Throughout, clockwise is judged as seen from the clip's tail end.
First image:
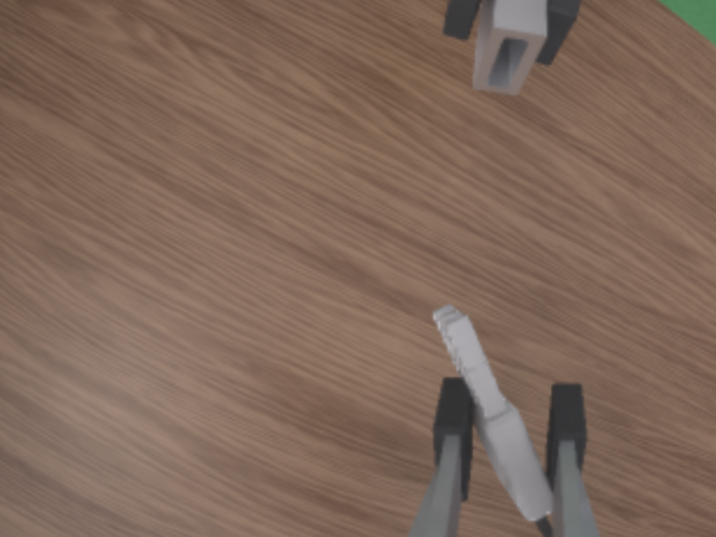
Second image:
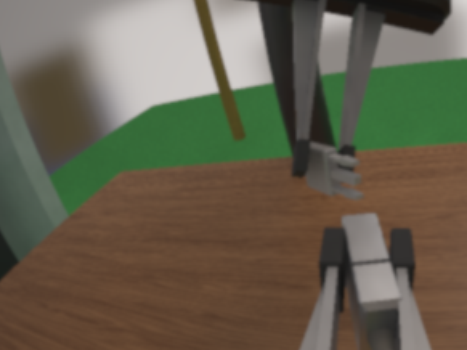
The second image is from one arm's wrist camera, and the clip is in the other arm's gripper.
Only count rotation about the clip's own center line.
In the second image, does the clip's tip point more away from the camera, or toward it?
toward

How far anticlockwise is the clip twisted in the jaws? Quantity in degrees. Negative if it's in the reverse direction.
-19
